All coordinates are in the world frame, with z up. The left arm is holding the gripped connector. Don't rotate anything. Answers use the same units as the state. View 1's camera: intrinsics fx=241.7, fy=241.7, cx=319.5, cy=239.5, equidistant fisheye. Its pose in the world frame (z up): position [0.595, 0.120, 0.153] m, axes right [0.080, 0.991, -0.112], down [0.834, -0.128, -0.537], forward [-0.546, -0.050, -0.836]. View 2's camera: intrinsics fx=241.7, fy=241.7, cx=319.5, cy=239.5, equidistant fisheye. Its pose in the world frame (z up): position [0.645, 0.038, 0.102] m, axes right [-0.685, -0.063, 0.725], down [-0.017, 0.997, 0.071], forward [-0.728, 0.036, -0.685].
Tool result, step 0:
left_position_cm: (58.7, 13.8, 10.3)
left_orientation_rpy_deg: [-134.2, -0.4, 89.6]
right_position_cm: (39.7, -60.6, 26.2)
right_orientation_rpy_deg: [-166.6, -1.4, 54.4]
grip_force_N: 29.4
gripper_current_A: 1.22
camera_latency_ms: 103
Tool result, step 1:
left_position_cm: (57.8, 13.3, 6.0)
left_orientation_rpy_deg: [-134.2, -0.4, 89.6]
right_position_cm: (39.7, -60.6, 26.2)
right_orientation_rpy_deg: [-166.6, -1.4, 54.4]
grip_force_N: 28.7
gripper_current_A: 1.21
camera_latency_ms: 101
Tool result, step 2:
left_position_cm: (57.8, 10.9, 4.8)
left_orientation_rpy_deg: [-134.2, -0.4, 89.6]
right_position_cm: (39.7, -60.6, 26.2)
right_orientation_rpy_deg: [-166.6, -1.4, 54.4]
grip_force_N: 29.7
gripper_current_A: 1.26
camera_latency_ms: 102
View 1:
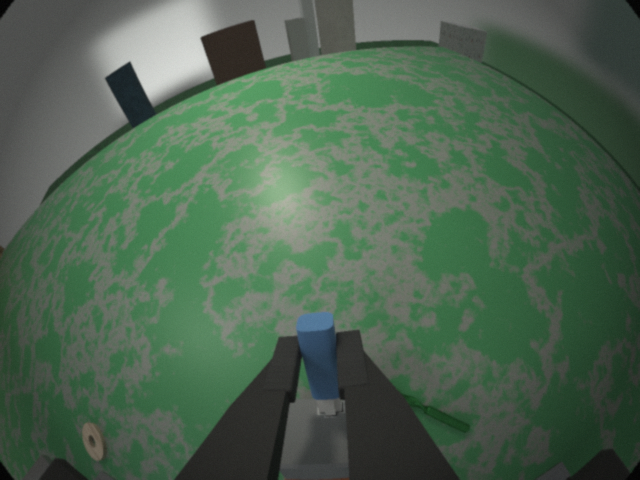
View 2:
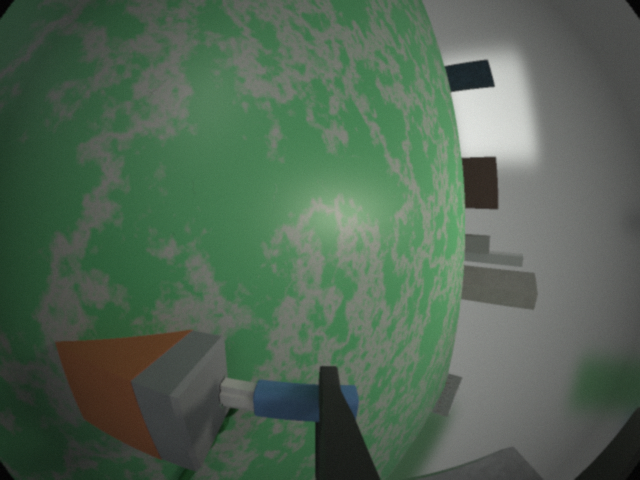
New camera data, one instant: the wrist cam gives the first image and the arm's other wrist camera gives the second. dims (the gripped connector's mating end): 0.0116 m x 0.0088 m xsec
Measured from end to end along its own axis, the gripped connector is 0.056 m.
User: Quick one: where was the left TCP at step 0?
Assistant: (58.7, 13.8, 10.3)

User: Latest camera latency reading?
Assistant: 102 ms

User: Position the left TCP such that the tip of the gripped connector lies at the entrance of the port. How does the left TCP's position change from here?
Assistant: (0.0, 0.0, 0.0)
